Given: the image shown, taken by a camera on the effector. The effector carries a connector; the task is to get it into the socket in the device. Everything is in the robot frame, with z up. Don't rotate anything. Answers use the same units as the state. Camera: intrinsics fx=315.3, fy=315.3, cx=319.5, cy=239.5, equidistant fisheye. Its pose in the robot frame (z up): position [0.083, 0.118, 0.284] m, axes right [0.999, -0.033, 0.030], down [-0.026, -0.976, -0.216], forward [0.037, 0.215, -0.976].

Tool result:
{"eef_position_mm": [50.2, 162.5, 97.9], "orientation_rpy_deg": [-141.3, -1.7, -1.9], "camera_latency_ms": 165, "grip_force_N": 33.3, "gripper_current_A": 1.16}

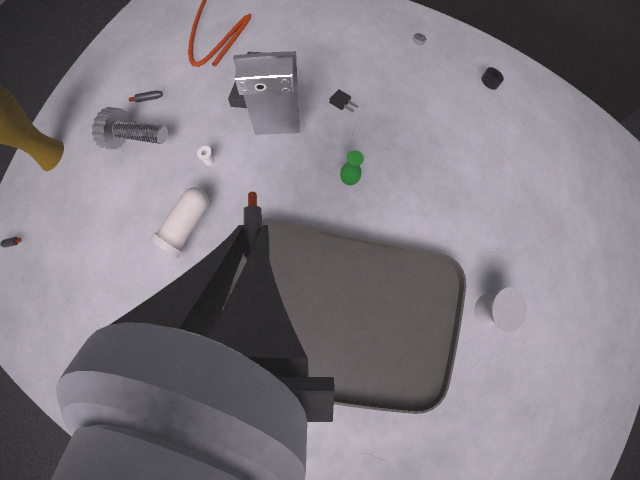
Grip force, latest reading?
33.3 N
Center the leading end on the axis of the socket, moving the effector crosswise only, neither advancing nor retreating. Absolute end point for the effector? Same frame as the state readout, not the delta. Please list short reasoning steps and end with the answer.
Now at [50.2, 162.5, 97.9]
Move by [1.1, 0.0, 0.0]
x: 50.2 + 1.1 = 51.3
y: 162.5 + 0.0 = 162.5
z: 97.9 + 0.0 = 97.9
=> [51.3, 162.5, 97.9]
